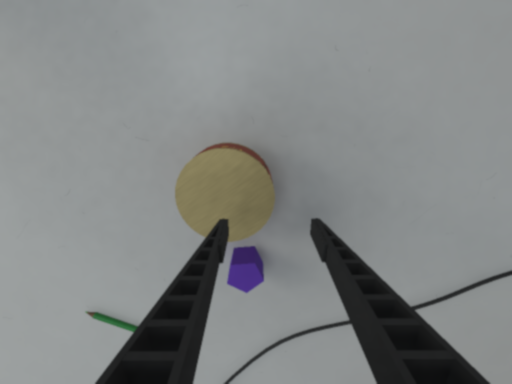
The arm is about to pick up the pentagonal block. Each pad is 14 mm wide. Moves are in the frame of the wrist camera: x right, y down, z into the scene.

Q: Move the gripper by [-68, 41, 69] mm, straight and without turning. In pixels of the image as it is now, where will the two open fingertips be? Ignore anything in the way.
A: [171, 256] and [230, 256]

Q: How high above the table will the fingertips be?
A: 12 mm

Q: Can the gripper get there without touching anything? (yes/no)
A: no

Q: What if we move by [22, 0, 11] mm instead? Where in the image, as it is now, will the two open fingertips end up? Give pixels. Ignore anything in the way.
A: [257, 224] and [334, 224]

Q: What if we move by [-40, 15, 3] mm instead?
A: [178, 245] and [258, 244]

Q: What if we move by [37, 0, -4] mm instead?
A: [277, 227] and [361, 227]

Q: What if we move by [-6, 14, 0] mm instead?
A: [220, 245] and [302, 244]

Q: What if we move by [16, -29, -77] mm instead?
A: [244, 186] and [387, 185]

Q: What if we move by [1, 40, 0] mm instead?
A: [230, 279] and [311, 279]

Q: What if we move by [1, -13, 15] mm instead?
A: [232, 208] and [307, 208]
